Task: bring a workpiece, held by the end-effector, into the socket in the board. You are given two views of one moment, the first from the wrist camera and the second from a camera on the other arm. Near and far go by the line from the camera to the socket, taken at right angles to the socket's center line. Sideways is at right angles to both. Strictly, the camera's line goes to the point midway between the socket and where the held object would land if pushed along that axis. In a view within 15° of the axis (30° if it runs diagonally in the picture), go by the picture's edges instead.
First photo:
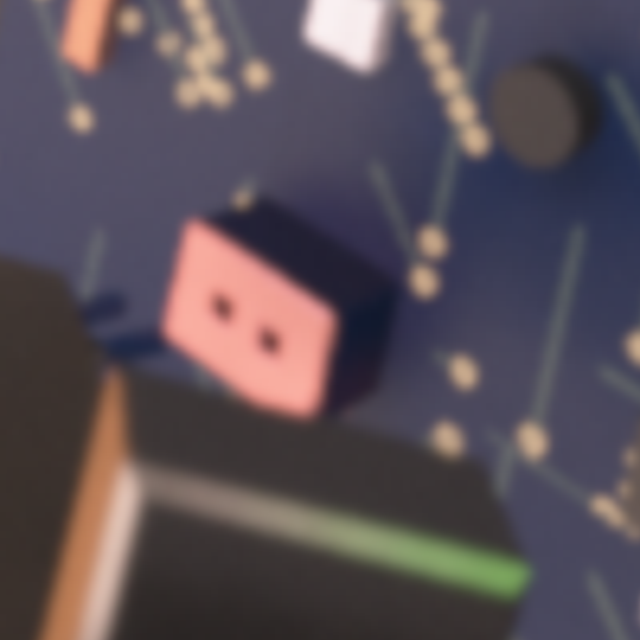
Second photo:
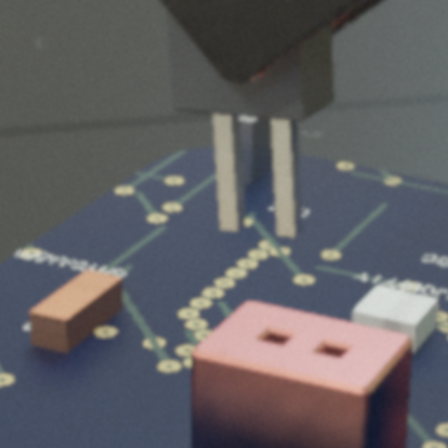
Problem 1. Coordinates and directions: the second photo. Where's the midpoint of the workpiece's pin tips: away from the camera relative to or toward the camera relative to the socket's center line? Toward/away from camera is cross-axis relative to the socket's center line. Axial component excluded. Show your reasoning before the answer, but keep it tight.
The second photo: leading end at (261, 230), socket at (304, 342)
The first photo: leading end at (142, 321), socket at (243, 326)
Let g be the gap along the axis, d the offset away from the second photo's camera, and s the offset to the right in the second photo
s ≈ -3.7 mm
In the second photo it looks 9.1 mm out along the axis: 0.88 g + 0.47 d + 0.01 s = 9.1
In the first photo it looks -3.6 mm across the axis (down is positive): -0.92 d + 0.4 s = -3.6
Solving: g = 9.2 mm, d = 2.3 mm
Answer: away

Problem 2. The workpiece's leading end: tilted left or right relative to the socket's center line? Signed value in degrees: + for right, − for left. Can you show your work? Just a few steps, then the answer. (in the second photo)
Leading end at (261, 230)
10 mm back along its center line: (255, 111)
If it were straight, that would be at (263, 115)
The difference has a component of 9.0 px left
At about 12.76 px/mm, that's 9.0 / 12.76 = 0.7 mm
Its back end leans asin(0.7 / 10) = 4° that way, so its leading end points right
Answer: 4

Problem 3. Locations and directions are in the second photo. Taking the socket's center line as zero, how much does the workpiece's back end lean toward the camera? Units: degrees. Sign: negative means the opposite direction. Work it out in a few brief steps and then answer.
If it were straight, the workpiece would be seen about 66° from end-on
It's seen about 71° from end-on
Its back end leans 71 - 66 = 5° away from the camera, so its leading end points toward the camera
Answer: -5

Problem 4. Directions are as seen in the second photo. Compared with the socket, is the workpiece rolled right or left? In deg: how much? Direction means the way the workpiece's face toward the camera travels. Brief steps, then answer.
Across its leading end, its midline runs from (224, 226) to (298, 233)
Matched to the socket, that would run from (224, 226) to (298, 233)
So it's rolled about 0°
Answer: 0°
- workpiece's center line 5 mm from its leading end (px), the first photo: (100, 331)
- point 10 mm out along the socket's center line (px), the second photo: (307, 232)
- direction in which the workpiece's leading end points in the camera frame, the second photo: [-0.01, 0.95, 0.32]
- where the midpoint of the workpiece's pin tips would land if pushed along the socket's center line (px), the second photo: (259, 328)
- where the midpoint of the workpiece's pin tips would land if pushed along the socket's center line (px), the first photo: (206, 291)
